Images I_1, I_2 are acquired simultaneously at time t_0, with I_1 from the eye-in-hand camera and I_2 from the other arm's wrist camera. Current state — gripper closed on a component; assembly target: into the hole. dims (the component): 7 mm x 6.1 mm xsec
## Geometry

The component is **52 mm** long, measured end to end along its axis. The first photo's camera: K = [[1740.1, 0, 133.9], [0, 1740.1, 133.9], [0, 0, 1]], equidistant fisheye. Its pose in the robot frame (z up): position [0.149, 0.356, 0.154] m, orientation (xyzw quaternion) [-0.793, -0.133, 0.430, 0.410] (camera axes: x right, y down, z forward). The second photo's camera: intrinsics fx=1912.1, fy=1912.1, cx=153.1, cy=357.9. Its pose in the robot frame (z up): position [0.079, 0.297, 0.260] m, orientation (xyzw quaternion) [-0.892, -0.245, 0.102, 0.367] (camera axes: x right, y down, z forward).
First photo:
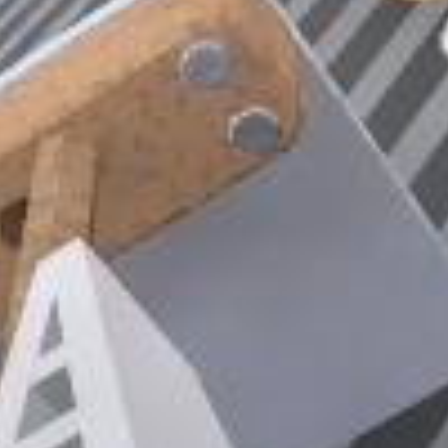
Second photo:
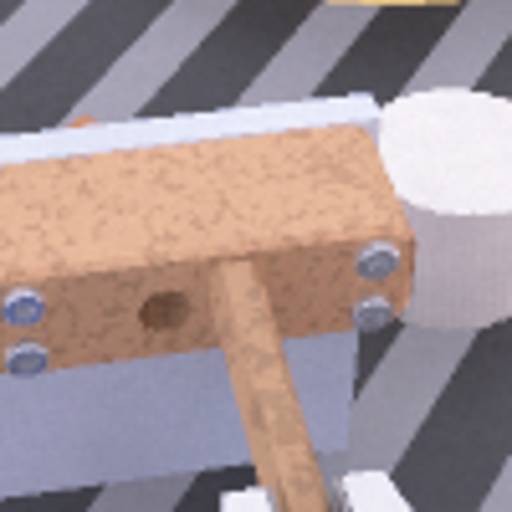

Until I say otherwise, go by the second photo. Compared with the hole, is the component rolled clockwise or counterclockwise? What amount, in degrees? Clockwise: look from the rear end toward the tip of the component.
1° clockwise
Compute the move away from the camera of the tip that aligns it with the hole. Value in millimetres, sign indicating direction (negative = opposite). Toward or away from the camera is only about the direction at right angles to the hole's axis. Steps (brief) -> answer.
The second photo: tip at (233, 280), hole at (165, 312)
The first photo: tip at (69, 158), hole at (29, 227)
Let g be the gap along the axis, d the offset away from the second photo's camera, and s the offset to the right in the second photo
s ≈ 9.0 mm
In the second photo it looks -1.5 mm out along the axis: 0.71 g + 0.71 d - 0.02 s = -1.5
In the first photo it looks 2.7 mm across the axis (right is positive): 0.86 d + 0.51 s = 2.7
Solving: g = 0.3 mm, d = -2.2 mm
Answer: 2.2
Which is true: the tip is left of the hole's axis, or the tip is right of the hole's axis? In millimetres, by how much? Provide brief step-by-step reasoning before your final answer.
Tip at (233, 280), hole at (165, 312)
Gap along the axis ≈ 0.3 mm
Pushed straight in, it lands at (232, 279)
Its miss has a component of 74.3 px right
Scale that way ≈ 8.25 px/mm
Offset = 74.3 / 8.25 = 9.0 mm
Answer: 9.0 mm right
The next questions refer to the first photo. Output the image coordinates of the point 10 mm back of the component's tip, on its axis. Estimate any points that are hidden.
(63, 200)
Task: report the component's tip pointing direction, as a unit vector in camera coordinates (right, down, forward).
[0.03, -0.41, 0.91]
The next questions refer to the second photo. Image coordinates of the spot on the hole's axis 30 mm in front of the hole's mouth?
(215, 496)
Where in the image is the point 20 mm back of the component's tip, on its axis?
(268, 402)
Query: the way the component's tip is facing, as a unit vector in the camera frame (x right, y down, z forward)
[-0.17, -0.72, 0.67]
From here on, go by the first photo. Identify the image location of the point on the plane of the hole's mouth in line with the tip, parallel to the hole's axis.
(70, 157)
